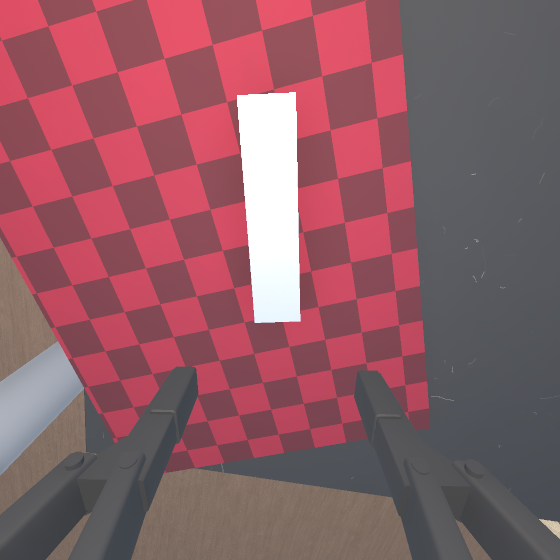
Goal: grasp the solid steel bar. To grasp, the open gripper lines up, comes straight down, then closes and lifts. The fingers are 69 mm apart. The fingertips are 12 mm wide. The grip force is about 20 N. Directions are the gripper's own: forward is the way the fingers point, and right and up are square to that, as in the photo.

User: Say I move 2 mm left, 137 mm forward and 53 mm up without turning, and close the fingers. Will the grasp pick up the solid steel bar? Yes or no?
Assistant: Yes

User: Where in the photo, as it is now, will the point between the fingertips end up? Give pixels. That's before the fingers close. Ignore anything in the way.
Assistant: (277, 221)

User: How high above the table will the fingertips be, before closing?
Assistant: 7 mm

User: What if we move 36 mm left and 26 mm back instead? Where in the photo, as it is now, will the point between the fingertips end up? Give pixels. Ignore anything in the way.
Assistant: (171, 429)

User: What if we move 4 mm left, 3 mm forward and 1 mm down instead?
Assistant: (268, 378)
